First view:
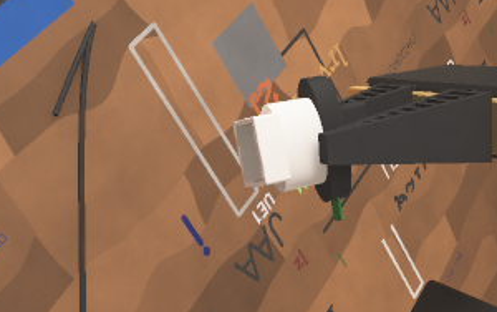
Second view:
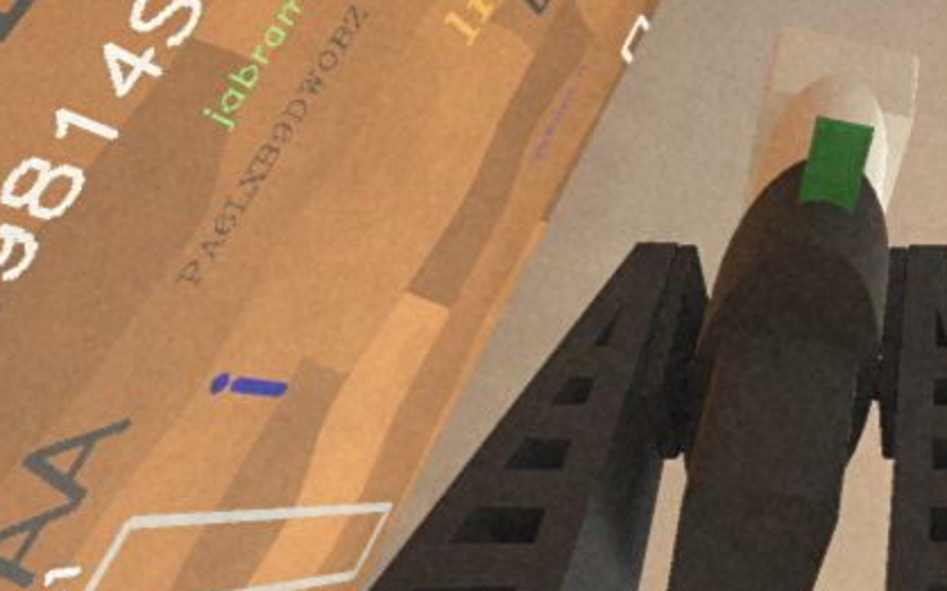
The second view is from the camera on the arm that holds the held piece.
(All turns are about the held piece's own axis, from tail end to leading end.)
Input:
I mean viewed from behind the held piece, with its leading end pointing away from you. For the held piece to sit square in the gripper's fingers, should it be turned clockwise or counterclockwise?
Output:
Counterclockwise
